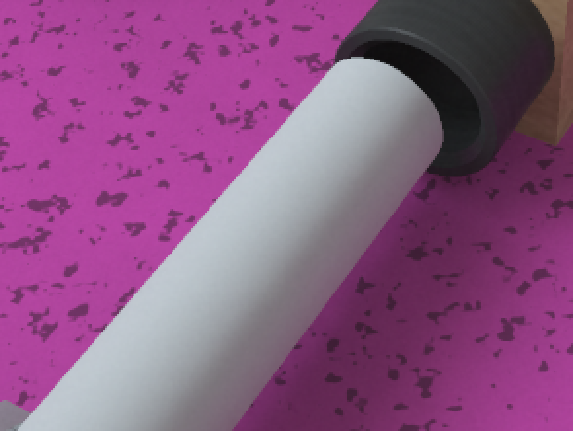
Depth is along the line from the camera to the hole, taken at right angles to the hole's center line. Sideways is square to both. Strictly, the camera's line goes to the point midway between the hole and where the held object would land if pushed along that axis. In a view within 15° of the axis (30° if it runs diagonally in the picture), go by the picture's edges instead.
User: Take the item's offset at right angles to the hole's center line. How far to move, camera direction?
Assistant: 2 mm toward the camera.

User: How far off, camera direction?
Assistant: 2 mm too far from the camera.

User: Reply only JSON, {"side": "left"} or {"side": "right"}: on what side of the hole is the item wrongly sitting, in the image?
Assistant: {"side": "left"}
